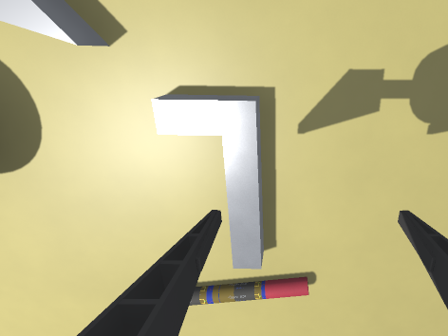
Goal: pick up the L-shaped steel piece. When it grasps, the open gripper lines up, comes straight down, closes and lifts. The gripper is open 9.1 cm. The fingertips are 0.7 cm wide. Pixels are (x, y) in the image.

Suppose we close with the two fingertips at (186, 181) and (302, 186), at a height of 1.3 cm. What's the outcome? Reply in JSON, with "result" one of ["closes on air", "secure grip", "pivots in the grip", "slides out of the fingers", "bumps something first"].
{"result": "secure grip"}
